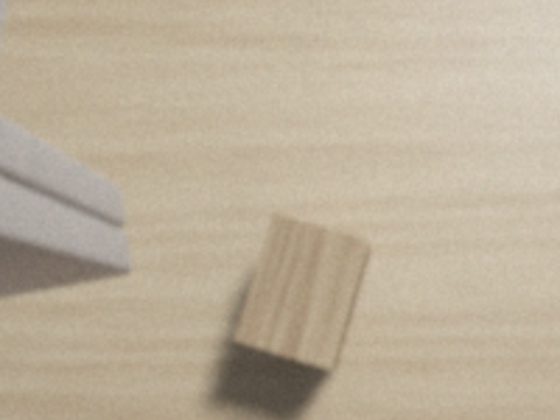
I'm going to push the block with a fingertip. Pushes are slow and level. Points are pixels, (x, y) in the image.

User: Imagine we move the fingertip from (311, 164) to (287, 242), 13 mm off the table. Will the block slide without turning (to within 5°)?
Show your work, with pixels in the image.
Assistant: In the image, it goes mostly down.
The center of mass is at (307, 293).
The push's line passes left of the center of mass.
Pushing down, left of the center of mass, turns it counterclockwise.
Answer: No.
